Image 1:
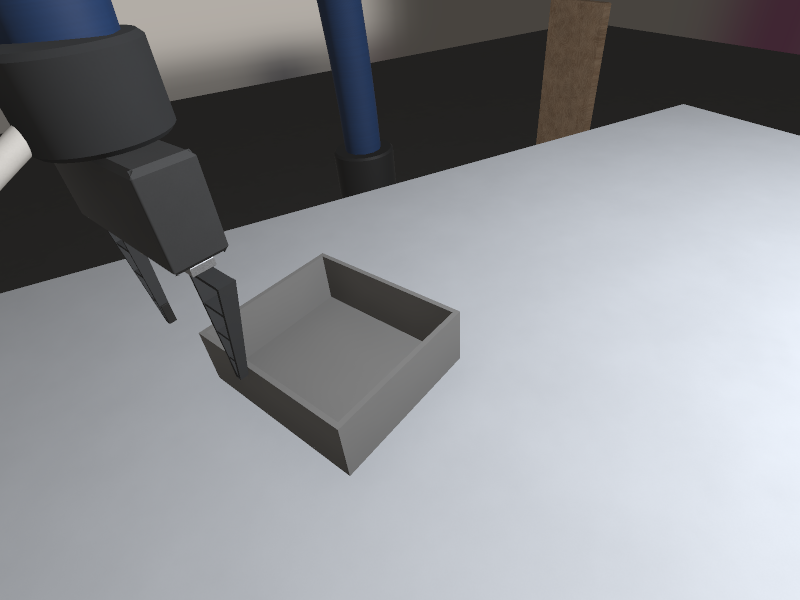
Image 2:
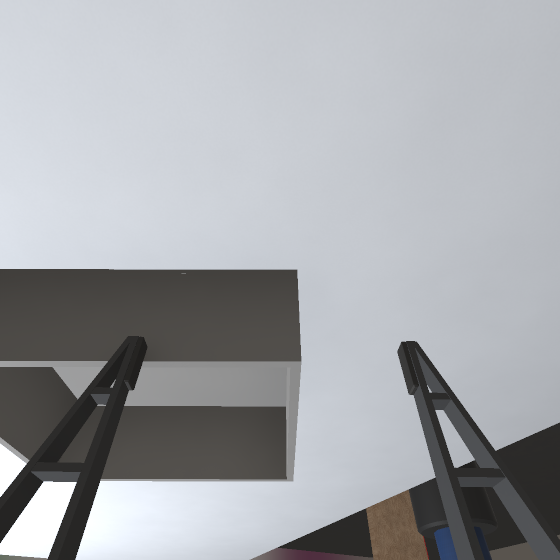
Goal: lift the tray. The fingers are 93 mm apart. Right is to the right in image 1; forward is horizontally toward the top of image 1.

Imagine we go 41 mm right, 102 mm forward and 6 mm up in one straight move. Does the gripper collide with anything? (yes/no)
yes
